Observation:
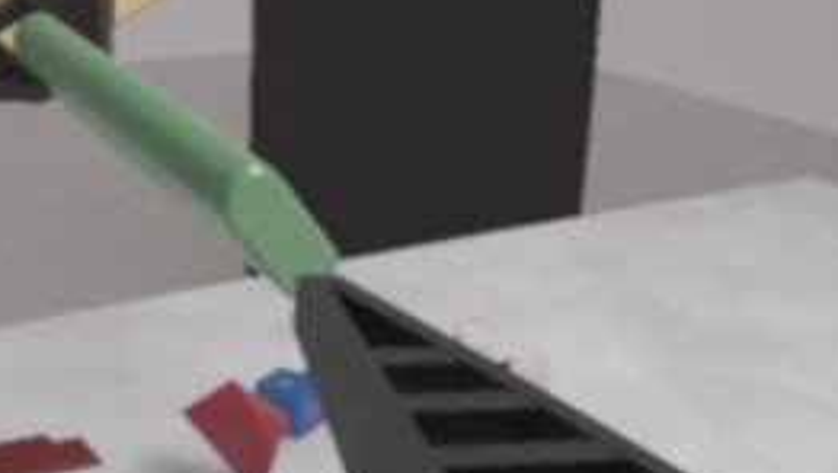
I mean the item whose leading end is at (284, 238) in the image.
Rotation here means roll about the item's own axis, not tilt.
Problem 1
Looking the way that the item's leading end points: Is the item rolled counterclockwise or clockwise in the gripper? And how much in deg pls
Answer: clockwise, 13 deg
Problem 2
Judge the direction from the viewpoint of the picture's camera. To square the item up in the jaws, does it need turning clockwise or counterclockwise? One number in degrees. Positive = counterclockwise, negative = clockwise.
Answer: -13
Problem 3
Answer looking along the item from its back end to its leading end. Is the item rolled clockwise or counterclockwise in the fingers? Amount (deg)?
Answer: clockwise, 13 deg
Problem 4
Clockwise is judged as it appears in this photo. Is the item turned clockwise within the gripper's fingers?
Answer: no
